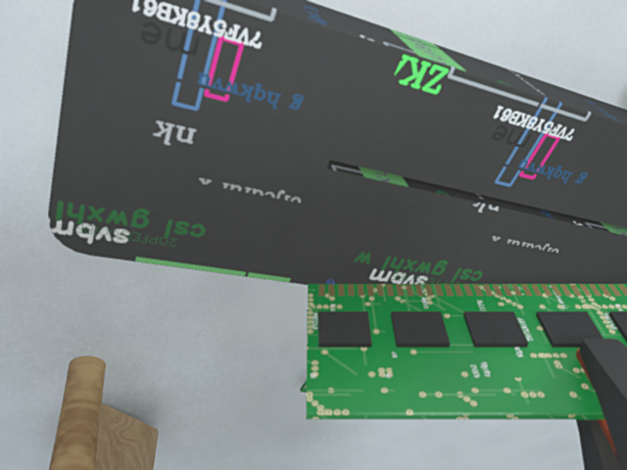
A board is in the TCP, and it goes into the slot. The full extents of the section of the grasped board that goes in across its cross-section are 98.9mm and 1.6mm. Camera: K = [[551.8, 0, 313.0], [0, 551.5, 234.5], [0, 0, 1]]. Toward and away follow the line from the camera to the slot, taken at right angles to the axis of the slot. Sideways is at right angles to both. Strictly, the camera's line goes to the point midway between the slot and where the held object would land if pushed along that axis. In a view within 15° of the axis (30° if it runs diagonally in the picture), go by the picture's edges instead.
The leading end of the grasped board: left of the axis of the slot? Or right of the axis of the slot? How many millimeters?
Left, 7.1 mm
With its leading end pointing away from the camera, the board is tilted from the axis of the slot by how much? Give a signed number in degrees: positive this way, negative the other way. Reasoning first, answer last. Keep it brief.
Leading end at (544, 286)
10 mm back along its center line: (562, 318)
If it were straight, that would be at (571, 320)
The difference has a component of 5.8 px towards the camera
At about 2.98 px/mm, that's 5.8 / 2.98 = 1.9 mm
Its rear end leans asin(1.9 / 10) = 11° that way, so its leading end points away from the camera
Final answer: +11
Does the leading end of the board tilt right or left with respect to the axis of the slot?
Right
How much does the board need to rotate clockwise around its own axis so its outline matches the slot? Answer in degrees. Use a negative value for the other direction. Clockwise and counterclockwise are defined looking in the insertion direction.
+20
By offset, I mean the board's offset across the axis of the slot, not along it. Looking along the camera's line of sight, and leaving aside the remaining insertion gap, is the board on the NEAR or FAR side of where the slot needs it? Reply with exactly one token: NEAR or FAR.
FAR
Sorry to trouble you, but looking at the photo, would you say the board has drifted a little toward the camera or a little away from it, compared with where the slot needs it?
away
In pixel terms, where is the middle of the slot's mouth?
(520, 207)
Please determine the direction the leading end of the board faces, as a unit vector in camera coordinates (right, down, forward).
[0.00, -0.54, 0.84]
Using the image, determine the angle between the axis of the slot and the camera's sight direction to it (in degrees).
47°
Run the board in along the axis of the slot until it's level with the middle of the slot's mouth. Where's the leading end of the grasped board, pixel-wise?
(497, 228)
